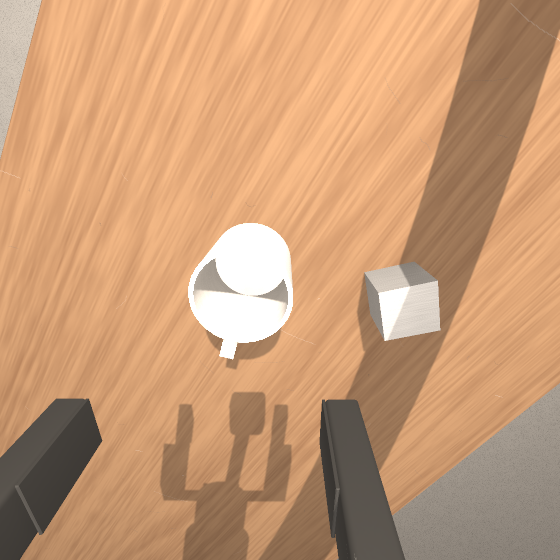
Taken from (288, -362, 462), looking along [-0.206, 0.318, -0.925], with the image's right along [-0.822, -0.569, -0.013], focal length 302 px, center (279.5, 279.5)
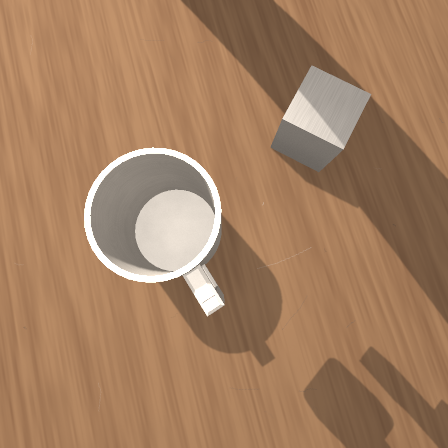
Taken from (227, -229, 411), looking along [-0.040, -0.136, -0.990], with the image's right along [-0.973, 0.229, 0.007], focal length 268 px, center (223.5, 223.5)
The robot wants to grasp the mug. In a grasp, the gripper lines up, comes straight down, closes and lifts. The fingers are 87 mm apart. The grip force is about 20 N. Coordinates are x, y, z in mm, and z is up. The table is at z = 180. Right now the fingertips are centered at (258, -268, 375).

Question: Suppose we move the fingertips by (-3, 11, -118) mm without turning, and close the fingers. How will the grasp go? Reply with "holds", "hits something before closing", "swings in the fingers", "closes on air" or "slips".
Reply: holds

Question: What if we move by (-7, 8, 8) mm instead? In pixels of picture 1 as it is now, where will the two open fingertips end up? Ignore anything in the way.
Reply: (93, 457) and (324, 459)

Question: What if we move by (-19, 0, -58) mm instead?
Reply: (185, 353) and (336, 354)
